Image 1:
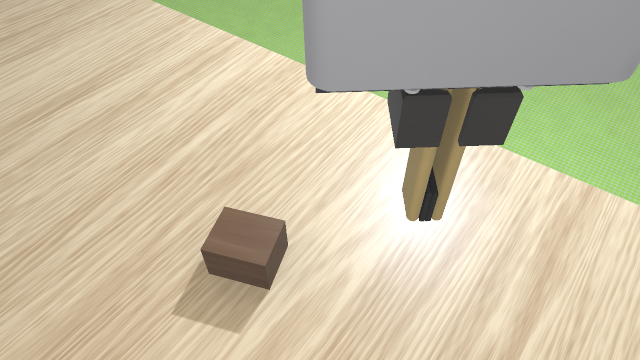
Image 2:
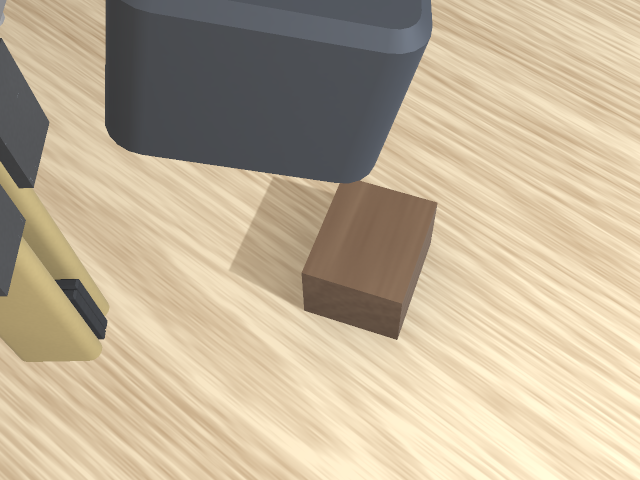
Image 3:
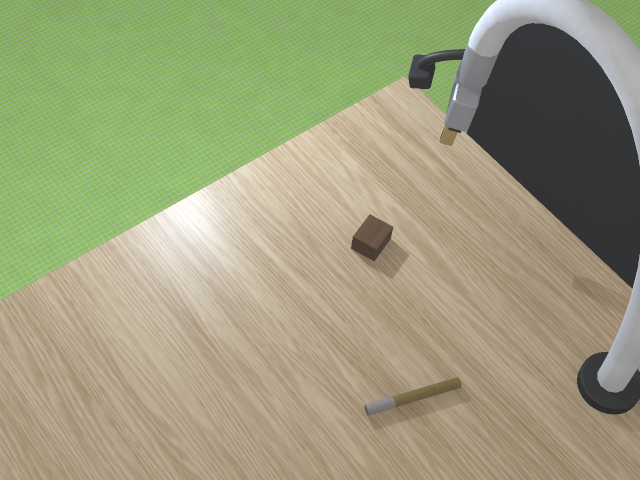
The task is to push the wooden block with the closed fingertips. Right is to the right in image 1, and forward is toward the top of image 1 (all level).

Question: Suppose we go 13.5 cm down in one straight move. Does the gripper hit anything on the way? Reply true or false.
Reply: false
